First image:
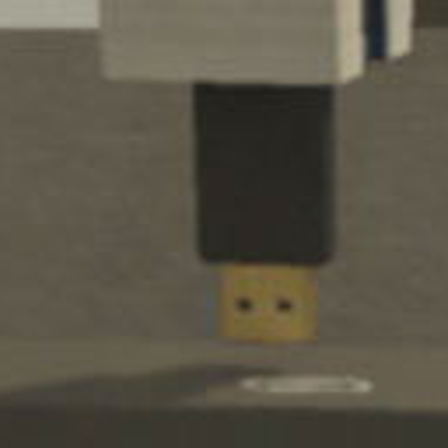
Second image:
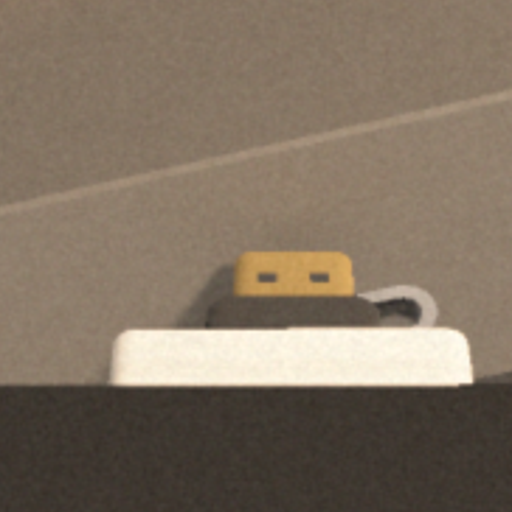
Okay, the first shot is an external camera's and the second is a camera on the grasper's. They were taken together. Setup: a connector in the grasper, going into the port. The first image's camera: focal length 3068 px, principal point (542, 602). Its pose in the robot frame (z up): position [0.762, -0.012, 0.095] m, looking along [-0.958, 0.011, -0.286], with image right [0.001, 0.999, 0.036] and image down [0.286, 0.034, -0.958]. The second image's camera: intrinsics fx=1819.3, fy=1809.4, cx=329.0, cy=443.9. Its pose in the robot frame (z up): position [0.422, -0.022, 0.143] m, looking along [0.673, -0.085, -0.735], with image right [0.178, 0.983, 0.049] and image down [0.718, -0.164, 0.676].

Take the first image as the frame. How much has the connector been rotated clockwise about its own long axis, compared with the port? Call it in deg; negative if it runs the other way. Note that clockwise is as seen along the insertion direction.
14
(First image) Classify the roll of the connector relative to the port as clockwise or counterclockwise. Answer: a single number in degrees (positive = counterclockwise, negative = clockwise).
-14
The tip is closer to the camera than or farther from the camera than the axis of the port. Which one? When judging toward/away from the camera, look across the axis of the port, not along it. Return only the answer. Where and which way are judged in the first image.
farther
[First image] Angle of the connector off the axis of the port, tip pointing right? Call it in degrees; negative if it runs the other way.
2
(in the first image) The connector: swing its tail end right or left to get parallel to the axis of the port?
right
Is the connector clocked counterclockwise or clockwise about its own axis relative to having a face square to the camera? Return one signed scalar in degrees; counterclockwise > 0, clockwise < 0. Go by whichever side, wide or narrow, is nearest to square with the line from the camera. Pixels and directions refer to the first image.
-16
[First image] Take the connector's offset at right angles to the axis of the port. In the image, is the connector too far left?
Yes
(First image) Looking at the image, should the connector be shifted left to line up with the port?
No
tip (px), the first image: (269, 340)
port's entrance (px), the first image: (306, 385)
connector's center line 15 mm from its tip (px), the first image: (265, 168)
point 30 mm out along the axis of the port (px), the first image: (311, 28)
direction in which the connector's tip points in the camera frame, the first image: [0.00, 0.96, 0.27]
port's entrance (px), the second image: (363, 321)
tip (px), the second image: (293, 263)
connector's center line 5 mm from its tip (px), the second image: (293, 307)
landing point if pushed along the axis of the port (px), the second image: (292, 246)
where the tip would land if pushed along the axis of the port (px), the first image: (268, 364)
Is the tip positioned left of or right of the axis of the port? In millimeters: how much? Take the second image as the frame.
4.7 mm left
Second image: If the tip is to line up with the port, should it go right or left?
right
